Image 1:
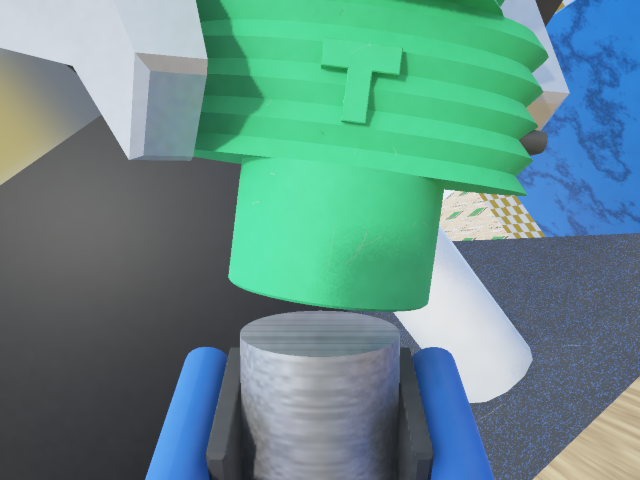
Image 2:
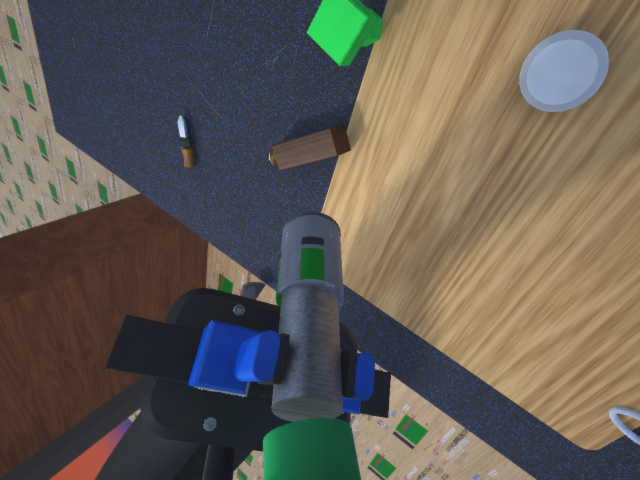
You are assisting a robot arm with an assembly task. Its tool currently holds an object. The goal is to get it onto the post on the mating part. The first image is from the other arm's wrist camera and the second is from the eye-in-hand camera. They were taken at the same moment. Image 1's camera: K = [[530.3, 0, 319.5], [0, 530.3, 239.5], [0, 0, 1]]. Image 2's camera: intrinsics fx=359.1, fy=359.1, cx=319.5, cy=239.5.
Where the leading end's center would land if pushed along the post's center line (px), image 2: (308, 412)
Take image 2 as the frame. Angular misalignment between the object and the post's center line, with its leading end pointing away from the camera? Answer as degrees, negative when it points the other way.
0.0
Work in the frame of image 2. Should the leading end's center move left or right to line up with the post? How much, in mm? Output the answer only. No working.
0.3 mm left
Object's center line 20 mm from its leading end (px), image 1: (349, 122)
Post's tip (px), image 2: (307, 410)
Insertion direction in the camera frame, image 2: [0.00, -0.71, 0.71]
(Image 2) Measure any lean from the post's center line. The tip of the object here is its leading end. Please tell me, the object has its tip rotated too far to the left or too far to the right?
Too far to the left.
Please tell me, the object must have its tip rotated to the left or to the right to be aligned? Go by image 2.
To the right.
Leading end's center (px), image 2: (307, 434)
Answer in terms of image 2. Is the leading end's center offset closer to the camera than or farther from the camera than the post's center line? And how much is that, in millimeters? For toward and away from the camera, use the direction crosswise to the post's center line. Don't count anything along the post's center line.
1.7 mm farther
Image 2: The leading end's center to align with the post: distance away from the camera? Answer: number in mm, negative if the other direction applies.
-1.7
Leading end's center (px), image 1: (328, 289)
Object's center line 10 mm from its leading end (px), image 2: (312, 477)
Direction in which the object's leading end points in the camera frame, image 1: [-0.12, 0.99, 0.06]
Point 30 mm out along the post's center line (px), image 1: (319, 82)
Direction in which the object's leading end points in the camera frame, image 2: [-0.14, -0.70, 0.70]
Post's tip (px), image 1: (319, 330)
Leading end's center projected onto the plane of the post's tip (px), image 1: (327, 333)
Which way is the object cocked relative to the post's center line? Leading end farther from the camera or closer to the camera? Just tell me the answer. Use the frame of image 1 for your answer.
Closer
